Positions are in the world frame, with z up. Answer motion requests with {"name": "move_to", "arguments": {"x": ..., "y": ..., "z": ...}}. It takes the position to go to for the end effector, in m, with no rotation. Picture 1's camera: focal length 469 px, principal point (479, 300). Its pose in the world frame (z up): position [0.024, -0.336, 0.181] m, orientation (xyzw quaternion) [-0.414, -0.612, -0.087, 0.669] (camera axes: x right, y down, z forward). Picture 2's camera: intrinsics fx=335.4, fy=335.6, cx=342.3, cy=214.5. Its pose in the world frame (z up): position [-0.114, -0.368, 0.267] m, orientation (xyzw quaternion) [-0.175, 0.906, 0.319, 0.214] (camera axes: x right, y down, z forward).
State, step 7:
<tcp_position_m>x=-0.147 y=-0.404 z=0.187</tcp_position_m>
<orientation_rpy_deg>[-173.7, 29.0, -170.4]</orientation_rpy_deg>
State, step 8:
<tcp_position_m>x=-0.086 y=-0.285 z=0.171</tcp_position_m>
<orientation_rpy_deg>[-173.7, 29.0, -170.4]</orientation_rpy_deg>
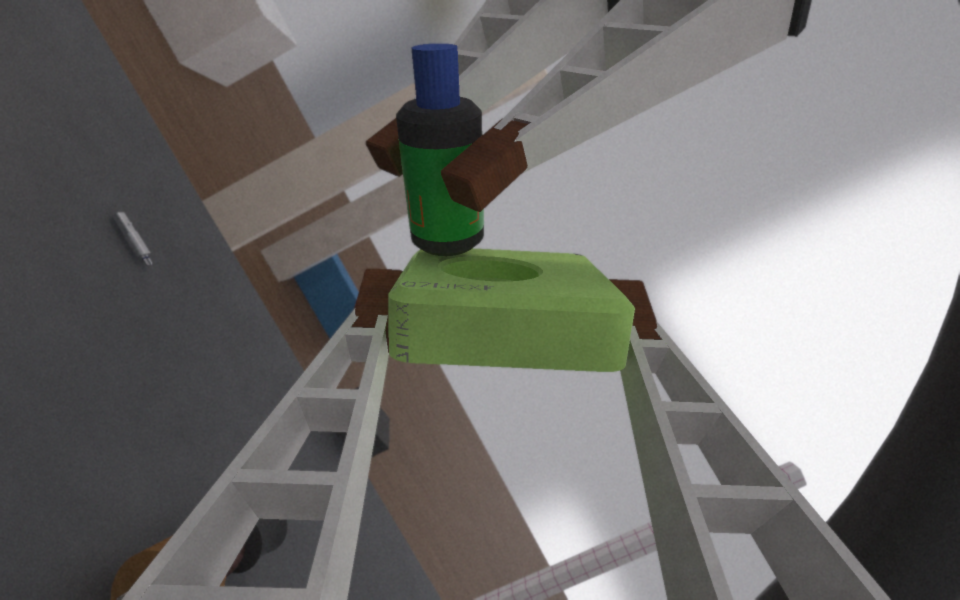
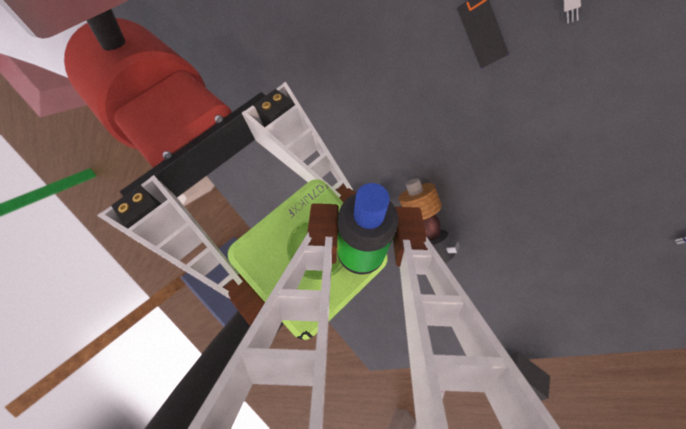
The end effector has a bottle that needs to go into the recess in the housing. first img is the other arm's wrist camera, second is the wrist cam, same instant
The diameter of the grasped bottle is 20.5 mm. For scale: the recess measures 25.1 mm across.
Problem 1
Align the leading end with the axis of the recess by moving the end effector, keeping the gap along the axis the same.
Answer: {"name": "move_to", "arguments": {"x": -0.071, "y": -0.286, "z": 0.181}}
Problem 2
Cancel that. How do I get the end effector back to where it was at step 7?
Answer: {"name": "move_to", "arguments": {"x": -0.147, "y": -0.404, "z": 0.187}}
